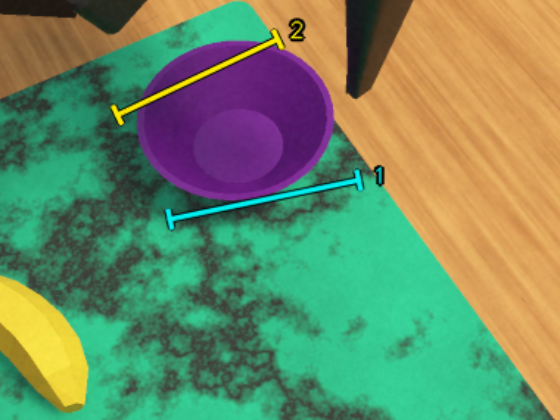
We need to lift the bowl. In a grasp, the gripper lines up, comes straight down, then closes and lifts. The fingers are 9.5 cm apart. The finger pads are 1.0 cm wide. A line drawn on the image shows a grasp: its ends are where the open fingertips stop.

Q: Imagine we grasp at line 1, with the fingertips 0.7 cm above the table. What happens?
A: A finger catches its edge, and pushes it aside.
